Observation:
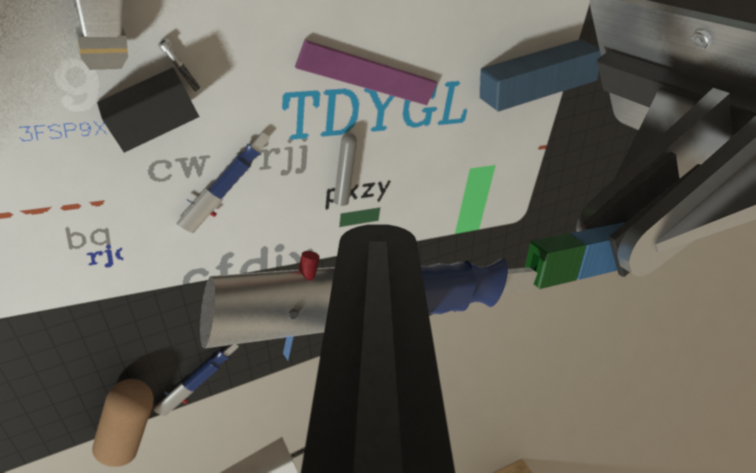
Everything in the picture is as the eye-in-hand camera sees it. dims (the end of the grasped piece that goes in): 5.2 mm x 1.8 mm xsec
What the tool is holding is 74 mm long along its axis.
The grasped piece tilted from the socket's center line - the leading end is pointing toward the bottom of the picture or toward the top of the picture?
down

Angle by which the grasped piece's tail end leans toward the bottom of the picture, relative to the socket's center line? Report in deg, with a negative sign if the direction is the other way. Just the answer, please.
-5

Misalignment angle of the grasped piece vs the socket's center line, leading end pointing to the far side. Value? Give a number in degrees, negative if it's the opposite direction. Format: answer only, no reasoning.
8

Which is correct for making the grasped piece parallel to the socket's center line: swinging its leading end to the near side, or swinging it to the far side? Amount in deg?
near side, 8°

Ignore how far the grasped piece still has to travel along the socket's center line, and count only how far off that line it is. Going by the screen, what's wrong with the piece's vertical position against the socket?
It's low

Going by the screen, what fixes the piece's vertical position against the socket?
Bring it higher

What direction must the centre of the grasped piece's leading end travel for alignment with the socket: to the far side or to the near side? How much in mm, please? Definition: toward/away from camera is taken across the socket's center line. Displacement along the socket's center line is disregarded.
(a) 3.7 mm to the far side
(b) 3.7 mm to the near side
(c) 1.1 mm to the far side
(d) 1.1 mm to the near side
a

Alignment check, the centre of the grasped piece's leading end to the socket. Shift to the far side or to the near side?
far side

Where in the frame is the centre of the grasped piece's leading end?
(532, 279)

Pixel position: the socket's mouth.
(533, 265)

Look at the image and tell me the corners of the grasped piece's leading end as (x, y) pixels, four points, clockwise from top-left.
(533, 270), (537, 273), (531, 288), (527, 285)

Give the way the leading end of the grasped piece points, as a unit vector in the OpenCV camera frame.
[0.83, -0.03, 0.56]

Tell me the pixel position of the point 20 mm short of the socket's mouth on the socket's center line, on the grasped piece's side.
(463, 280)

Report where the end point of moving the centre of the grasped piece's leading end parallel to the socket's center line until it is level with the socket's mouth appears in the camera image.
(547, 275)

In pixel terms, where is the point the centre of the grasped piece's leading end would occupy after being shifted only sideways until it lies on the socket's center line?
(518, 268)
